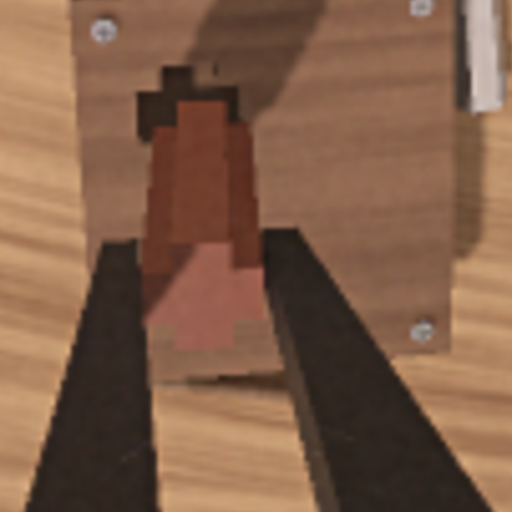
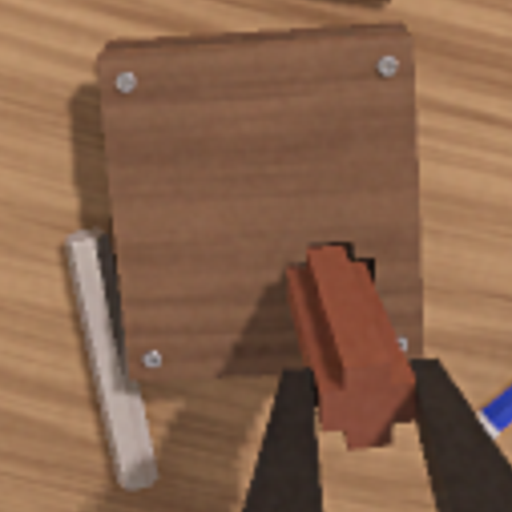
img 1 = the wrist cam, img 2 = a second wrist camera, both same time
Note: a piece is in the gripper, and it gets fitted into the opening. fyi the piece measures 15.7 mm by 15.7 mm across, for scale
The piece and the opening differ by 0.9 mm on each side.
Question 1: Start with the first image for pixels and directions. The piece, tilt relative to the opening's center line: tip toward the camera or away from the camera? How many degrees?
Away, 1°
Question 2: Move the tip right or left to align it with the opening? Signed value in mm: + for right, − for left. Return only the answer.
-1.2
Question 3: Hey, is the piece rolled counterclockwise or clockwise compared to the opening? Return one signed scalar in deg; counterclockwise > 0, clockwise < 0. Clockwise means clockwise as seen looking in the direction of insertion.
0
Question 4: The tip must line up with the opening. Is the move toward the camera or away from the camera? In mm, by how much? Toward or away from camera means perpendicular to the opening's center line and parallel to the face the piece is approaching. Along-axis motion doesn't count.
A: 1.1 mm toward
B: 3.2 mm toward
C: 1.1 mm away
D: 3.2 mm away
B
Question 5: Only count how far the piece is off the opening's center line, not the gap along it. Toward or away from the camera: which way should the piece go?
Toward the camera
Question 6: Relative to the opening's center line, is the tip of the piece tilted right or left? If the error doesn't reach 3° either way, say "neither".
Right
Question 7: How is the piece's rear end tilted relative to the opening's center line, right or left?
Left
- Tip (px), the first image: (203, 145)
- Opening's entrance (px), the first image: (189, 114)
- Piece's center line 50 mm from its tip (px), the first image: (202, 282)
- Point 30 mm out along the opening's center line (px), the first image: (203, 184)
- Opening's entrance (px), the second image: (333, 281)
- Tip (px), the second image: (326, 282)
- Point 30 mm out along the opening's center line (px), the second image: (341, 341)
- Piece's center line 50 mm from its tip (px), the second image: (365, 395)
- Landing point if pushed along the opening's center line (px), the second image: (324, 268)
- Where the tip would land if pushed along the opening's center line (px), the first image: (200, 130)
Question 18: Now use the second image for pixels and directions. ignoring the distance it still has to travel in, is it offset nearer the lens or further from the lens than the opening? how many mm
nearer the lens, 3.1 mm
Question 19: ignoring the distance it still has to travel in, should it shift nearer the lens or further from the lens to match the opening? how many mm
further from the lens, 3.1 mm
